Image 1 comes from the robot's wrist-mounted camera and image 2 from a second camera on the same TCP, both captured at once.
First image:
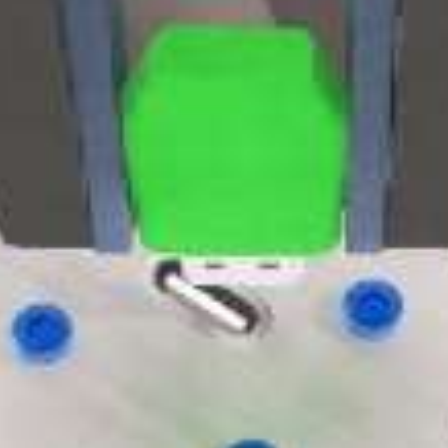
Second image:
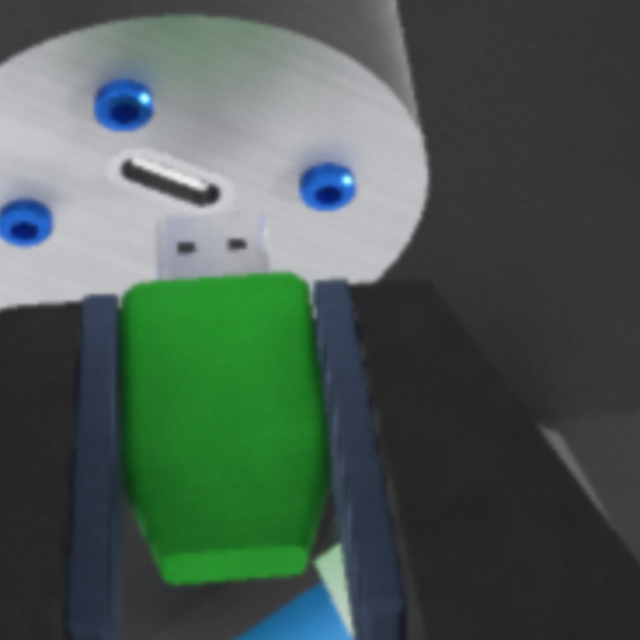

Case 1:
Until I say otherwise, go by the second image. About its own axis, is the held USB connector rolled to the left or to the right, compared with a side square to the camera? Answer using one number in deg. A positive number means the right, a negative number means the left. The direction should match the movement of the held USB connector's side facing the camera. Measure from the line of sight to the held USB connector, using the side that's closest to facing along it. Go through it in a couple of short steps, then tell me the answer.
Across its tip, its midline runs from (154, 226) to (265, 218)
Square to the camera, that would run from (154, 226) to (265, 218)
So it's rolled about 0°
Answer: 0
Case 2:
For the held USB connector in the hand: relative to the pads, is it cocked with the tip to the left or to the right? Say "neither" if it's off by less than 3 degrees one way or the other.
neither
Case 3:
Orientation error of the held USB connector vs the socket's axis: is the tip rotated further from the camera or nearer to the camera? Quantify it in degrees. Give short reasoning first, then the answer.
If it were straight, the held USB connector would be seen about 50° from end-on
It's seen about 49° from end-on
Its tail end leans 50 - 49 = 1° nearer to the camera, so its tip points further from the camera
Answer: 1 degree further
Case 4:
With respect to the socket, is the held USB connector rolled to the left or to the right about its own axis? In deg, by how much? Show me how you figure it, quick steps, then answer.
Across its tip, its midline runs from (154, 226) to (265, 218)
Matched to the socket, that would run from (162, 204) to (255, 240)
So it's rolled about 35° to the left
Answer: 35 degrees left
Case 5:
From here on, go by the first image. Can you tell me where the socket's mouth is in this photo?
(205, 297)
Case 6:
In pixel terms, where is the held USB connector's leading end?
(242, 270)
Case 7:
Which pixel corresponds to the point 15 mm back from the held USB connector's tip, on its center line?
(238, 164)
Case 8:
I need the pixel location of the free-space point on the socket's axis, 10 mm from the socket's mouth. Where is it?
(198, 235)
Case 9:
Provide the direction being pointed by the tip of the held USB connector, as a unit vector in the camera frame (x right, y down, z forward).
[-0.01, 0.35, 0.94]
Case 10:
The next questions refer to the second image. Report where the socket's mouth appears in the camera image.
(170, 181)
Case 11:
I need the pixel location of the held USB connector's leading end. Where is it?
(209, 222)
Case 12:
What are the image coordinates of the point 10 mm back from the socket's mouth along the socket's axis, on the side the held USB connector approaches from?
(174, 287)
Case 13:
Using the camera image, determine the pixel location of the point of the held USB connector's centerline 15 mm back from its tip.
(222, 392)
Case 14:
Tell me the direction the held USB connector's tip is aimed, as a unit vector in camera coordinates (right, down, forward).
[-0.06, -0.62, 0.78]
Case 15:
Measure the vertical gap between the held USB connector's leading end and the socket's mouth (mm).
4.3
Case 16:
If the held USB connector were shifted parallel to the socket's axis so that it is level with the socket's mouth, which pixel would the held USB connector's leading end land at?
(207, 178)
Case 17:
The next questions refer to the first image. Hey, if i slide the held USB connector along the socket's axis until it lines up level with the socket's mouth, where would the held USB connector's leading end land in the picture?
(244, 296)
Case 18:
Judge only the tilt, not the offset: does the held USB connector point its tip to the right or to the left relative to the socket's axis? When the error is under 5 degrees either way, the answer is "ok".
ok
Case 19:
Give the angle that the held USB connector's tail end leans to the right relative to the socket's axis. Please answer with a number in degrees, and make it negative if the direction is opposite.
1
